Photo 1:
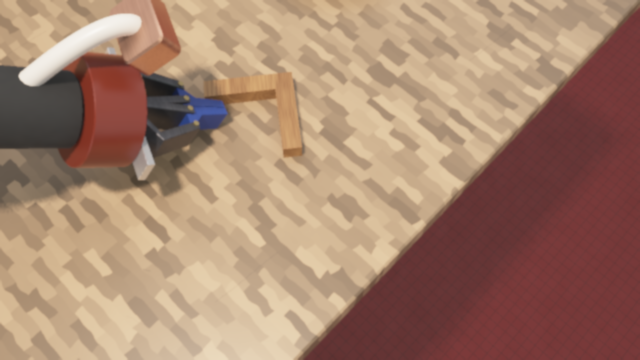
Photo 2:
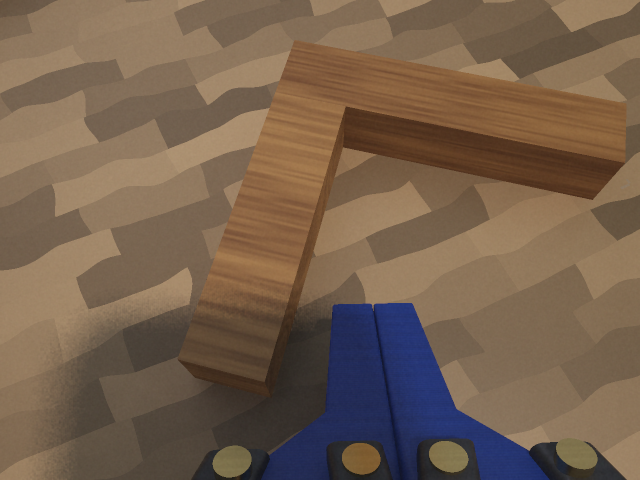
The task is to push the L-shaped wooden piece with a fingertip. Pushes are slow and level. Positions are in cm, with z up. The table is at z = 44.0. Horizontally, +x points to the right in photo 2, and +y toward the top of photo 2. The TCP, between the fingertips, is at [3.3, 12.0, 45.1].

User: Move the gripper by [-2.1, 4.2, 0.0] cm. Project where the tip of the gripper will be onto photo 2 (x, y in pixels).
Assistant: [268, 161]

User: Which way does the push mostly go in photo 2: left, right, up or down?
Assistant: up

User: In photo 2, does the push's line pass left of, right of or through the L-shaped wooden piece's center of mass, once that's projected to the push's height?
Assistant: Left of it

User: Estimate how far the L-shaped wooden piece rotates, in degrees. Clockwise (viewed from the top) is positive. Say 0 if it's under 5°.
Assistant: 30

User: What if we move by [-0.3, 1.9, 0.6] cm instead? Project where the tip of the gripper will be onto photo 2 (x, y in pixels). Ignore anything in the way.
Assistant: [355, 243]

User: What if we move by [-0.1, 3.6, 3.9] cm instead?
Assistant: [374, 49]
